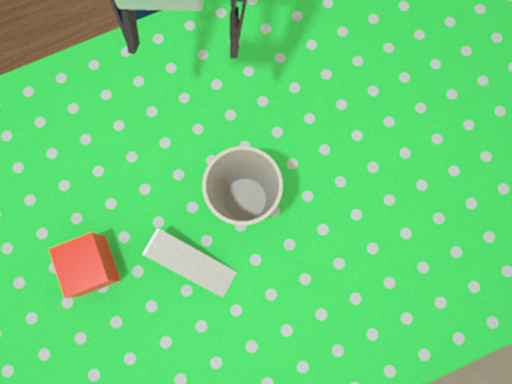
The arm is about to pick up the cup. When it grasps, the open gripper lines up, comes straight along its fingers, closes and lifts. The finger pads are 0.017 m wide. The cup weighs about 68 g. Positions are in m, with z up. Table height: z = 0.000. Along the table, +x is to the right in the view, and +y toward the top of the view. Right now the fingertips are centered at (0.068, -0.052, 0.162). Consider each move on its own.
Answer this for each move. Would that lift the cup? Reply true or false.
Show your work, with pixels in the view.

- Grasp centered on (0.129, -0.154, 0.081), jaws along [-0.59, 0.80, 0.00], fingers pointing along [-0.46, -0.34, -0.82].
Open fingertips: (228, 147) and (277, 211)
Their height above the table: 0.081 m
Way in: clear.
The fingers overlap it by 0.018 m from their tips.
Width at the pads: 0.076 m
Once gripped, the pads press on it about 10° from head-on.
Weight: about 68 g
Center of mass: (243, 193)
The pads can hold that.
Answer: true

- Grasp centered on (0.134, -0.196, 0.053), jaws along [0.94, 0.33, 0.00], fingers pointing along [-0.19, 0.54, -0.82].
Open fingertips: (220, 236) and (295, 210)
Their height above the table: 0.053 m
Way in: clear.
The fingers overlap it by 0.011 m from their tips.
They only catch its edge, so the first finger pushes it aside.
Answer: false

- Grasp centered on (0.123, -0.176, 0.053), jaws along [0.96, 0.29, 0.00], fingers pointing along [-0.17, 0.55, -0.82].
Open fingertips: (209, 215) and (284, 193)
Their height above the table: 0.053 m
Way in: clear.
The fingers overlap it by 0.046 m from their tips.
Width at the pads: 0.070 m
Once gripped, the pads press on it about 20° from head-on.
Weight: about 68 g
Center of mass: (243, 193)
The pads can hold that.
Answer: true
